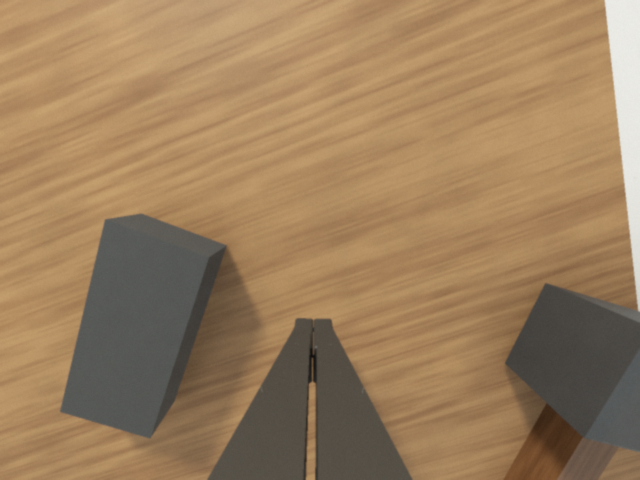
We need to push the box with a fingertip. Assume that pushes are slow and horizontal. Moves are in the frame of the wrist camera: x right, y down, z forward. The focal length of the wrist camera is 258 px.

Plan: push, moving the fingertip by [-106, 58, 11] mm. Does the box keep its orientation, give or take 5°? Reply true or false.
false
